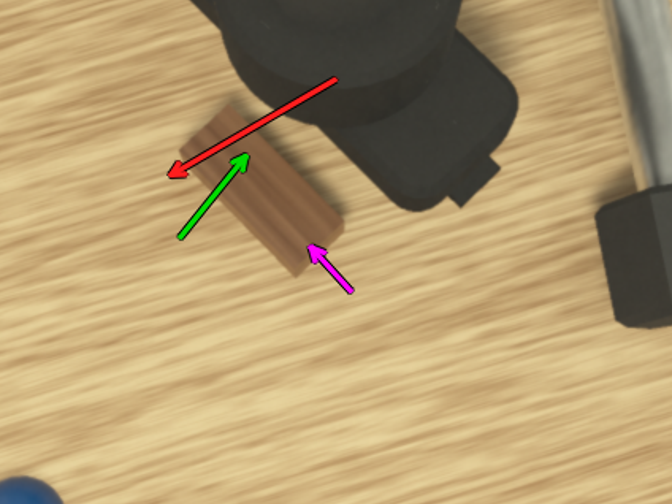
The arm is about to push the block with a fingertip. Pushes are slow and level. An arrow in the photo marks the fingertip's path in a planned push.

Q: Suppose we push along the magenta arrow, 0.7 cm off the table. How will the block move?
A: It slides along with almost no turn.
